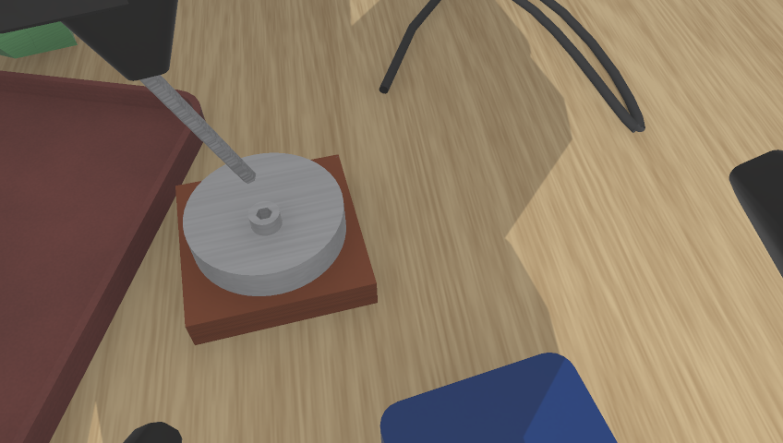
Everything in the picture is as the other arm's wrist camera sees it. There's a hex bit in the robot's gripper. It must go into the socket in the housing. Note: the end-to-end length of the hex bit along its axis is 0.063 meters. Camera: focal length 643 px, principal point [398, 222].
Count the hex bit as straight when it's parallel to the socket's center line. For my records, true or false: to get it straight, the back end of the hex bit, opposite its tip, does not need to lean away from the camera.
False
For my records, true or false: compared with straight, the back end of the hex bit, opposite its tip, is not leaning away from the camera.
True
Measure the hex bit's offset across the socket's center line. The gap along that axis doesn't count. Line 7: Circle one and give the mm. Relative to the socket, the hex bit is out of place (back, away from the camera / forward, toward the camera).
Back, away from the camera, 2.3 mm
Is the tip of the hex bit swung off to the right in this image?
Yes.
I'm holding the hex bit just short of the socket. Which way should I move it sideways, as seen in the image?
Right.
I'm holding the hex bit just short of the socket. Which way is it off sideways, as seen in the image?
Left.
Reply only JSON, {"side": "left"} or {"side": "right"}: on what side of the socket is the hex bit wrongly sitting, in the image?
{"side": "left"}
